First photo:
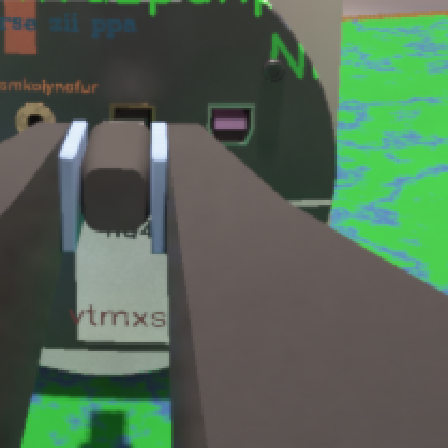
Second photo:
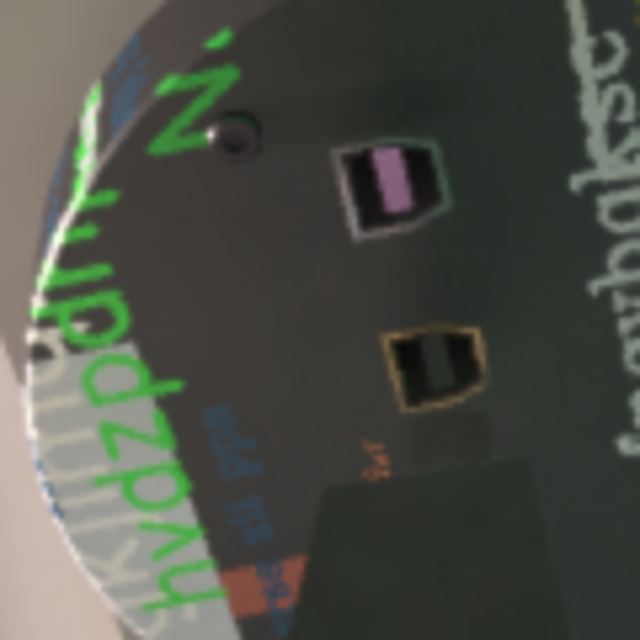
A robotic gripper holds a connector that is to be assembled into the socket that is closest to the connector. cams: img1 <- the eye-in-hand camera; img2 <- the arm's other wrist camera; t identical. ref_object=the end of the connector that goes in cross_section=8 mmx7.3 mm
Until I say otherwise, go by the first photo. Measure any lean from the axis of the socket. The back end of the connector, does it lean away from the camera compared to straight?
No
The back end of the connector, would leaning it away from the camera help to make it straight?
Yes
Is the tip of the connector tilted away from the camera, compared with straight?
Yes
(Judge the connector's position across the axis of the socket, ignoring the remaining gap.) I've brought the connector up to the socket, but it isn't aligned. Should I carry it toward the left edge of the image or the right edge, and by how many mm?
The right edge, 1.4 mm
